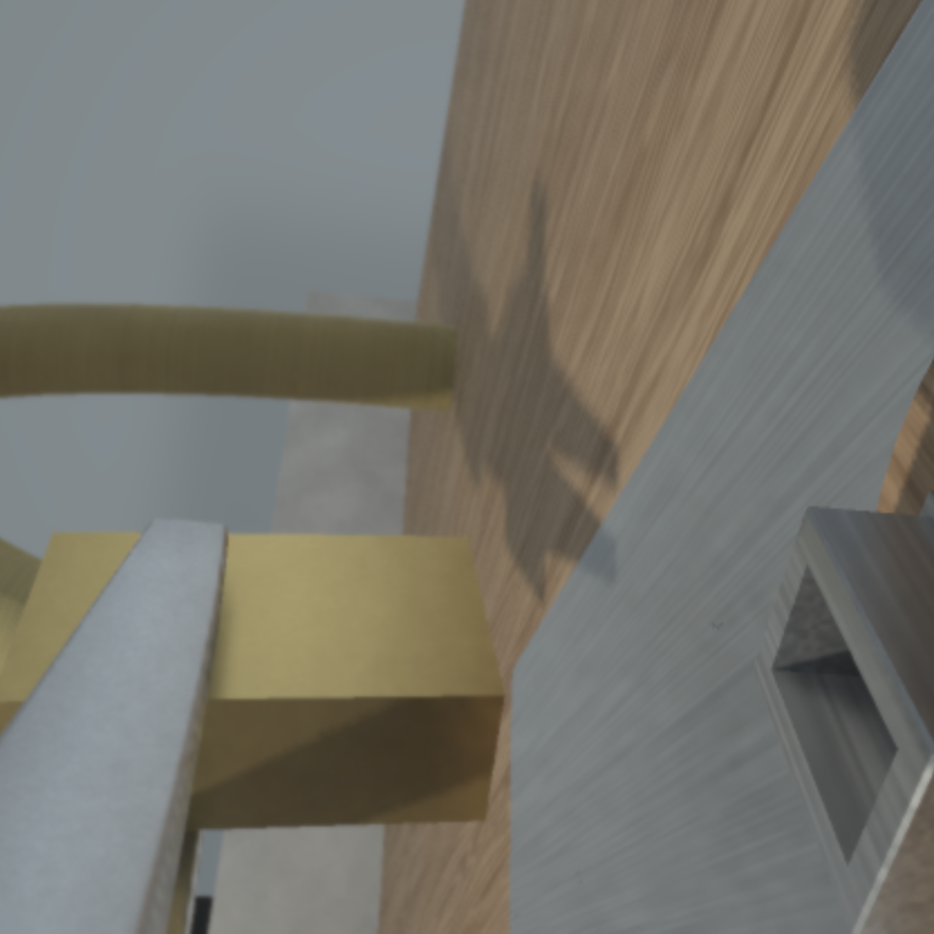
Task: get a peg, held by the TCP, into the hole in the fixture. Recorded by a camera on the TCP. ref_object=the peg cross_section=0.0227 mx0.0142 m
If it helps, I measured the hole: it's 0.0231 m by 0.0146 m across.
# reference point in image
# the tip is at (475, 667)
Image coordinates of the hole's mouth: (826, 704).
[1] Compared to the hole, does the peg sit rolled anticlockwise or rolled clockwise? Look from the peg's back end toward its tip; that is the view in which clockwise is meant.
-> Anticlockwise

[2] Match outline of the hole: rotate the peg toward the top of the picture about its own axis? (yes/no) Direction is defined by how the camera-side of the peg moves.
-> No
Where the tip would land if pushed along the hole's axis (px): (808, 692)

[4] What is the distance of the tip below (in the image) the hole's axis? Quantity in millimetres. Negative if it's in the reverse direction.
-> -1
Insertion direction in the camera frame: [0.99, 0.10, 0.09]
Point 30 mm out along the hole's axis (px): (516, 682)
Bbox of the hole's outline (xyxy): [771, 563, 897, 866]

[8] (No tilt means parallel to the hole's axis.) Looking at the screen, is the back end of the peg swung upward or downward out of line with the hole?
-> downward

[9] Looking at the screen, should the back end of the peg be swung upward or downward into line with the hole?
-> upward
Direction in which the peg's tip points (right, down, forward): [0.98, 0.05, 0.17]

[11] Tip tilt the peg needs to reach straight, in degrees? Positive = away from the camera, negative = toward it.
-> -3°

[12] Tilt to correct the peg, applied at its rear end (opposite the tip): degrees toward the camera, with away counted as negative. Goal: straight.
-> -3°
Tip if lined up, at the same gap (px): (480, 679)

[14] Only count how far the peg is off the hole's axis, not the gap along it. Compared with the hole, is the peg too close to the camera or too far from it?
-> Too far
